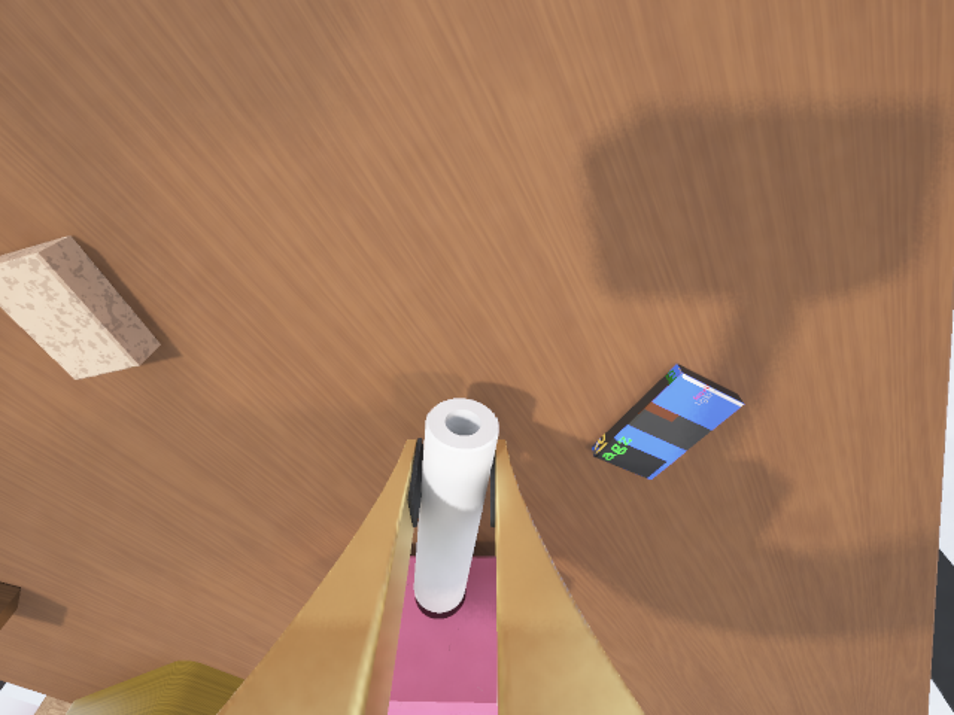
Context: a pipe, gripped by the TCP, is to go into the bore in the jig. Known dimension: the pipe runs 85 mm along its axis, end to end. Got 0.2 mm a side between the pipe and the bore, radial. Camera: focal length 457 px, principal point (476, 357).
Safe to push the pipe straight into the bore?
Not yet. Tilt the pipe's rear end 8.0° left and 2.3° farther from the camera, pivoting on its tip. Then guide it straight in.

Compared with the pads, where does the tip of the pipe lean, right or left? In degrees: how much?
8.3° left
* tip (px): (439, 585)
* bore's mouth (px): (440, 592)
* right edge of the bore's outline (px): (465, 586)
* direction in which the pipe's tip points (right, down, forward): [-0.12, 0.79, 0.61]
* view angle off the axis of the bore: 26.4°
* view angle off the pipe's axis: 25.9°
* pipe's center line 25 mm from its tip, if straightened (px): (433, 548)
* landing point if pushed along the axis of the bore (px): (440, 592)
